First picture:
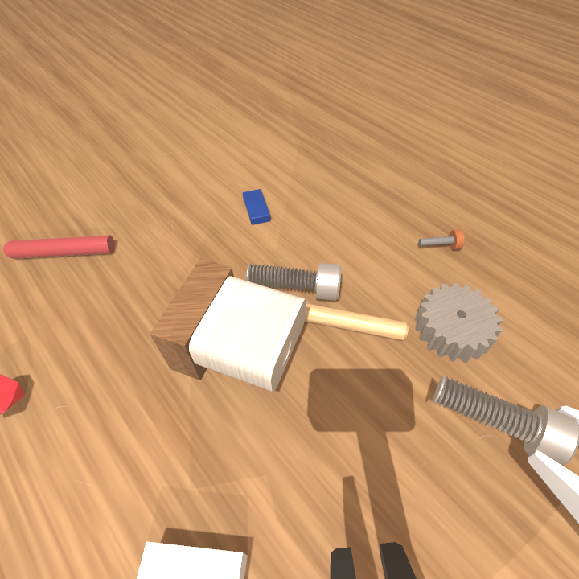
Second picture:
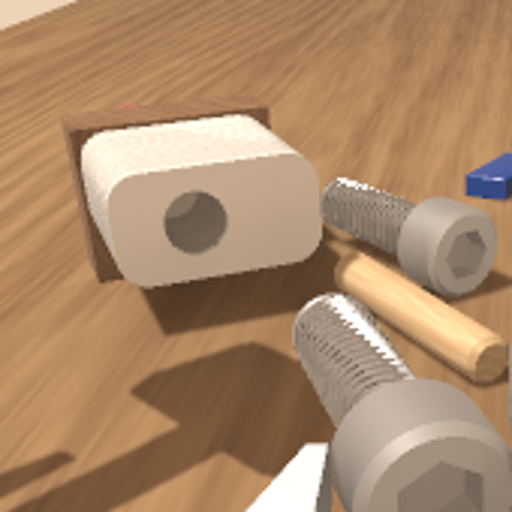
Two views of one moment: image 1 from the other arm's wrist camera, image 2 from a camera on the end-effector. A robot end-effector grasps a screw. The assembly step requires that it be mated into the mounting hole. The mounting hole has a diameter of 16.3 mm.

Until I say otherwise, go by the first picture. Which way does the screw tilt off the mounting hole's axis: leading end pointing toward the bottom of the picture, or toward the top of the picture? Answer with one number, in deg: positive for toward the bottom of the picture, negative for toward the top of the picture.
-4
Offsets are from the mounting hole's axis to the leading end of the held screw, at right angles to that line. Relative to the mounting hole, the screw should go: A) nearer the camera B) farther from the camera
A
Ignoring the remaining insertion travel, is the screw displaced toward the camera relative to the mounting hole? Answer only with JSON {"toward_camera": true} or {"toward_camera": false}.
{"toward_camera": false}
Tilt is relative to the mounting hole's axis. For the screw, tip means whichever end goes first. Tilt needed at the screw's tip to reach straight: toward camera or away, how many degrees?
Toward, 2°
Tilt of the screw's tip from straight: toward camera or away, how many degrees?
Away, 2°
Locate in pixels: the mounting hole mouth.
(286, 352)
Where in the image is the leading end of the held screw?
(438, 388)
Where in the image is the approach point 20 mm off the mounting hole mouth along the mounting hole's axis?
(319, 364)
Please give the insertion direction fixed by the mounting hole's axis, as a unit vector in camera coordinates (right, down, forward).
[-0.93, -0.28, 0.21]
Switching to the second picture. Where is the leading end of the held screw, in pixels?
(331, 331)
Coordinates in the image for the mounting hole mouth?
(196, 223)
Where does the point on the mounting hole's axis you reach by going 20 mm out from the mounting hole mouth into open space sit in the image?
(214, 247)
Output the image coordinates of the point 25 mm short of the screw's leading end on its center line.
(366, 386)
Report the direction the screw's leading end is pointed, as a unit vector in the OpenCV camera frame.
[-0.29, -0.50, 0.82]
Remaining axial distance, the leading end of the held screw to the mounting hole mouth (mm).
83.2 mm
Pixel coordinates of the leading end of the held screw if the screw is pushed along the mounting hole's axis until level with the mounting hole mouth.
(224, 210)
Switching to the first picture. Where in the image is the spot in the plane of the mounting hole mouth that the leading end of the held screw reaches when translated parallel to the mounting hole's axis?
(291, 339)
